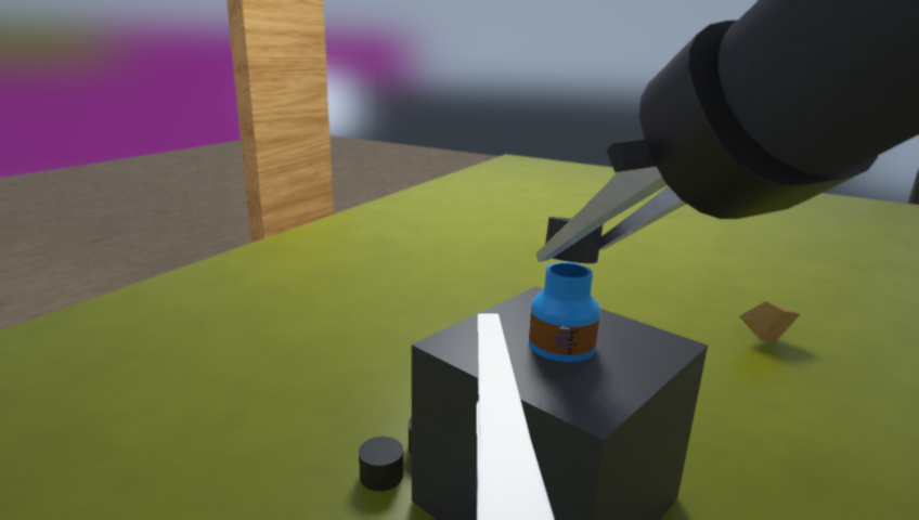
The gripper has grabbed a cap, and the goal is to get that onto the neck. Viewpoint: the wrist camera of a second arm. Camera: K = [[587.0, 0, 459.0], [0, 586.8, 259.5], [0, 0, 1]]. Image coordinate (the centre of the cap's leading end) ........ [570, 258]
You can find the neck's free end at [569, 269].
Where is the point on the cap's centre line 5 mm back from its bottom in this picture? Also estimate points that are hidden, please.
[571, 249]
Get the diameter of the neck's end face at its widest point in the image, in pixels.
45 px
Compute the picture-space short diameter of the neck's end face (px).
16 px
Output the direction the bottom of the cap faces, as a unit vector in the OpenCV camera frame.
[-0.11, 0.98, 0.15]
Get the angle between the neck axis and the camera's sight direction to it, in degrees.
69 degrees
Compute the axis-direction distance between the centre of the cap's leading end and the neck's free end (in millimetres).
6.7 mm
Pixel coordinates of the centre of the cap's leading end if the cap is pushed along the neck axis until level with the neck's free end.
[569, 269]
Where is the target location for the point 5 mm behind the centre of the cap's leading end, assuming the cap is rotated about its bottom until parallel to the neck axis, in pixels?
[571, 250]
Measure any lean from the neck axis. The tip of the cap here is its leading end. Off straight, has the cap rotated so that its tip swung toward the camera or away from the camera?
Toward the camera
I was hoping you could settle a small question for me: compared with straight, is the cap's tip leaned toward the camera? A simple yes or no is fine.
Yes
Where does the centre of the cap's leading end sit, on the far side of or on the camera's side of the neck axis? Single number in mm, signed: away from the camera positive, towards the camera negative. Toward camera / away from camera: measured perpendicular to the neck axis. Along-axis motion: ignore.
-0.1
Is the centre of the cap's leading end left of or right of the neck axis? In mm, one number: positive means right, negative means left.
-0.1
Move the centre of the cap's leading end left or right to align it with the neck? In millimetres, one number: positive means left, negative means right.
-0.1
